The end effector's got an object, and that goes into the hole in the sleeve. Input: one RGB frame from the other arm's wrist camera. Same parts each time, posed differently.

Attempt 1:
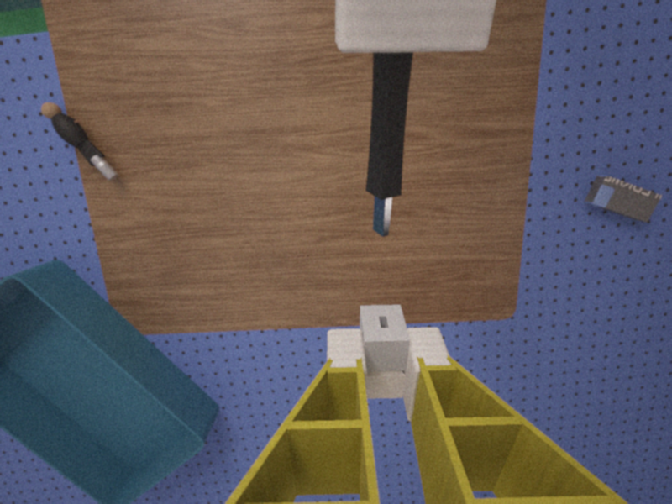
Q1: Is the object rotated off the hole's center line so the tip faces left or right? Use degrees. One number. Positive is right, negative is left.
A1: -1
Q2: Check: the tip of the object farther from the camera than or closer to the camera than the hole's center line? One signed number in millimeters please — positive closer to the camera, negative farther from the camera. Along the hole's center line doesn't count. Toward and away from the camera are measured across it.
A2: -1.7
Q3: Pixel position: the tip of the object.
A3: [380, 232]

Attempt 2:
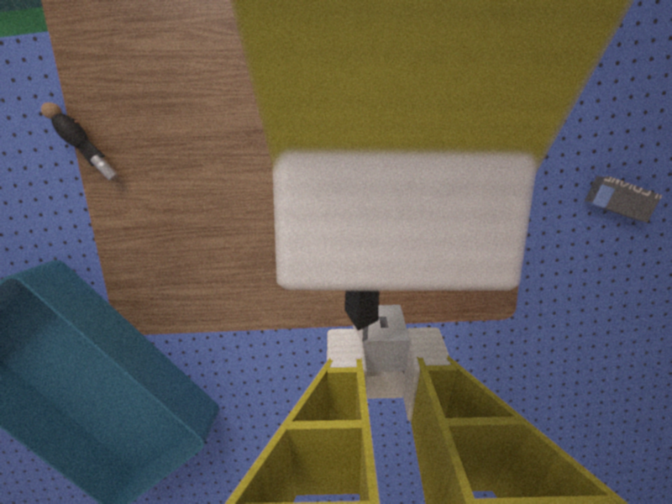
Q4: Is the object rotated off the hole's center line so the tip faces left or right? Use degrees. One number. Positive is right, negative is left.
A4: -1
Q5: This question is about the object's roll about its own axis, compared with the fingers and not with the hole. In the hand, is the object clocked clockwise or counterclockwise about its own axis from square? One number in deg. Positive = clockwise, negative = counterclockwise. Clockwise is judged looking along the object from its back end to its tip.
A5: -25
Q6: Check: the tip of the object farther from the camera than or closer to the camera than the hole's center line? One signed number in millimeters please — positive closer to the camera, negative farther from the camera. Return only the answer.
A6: 8.7
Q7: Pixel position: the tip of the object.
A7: [360, 334]
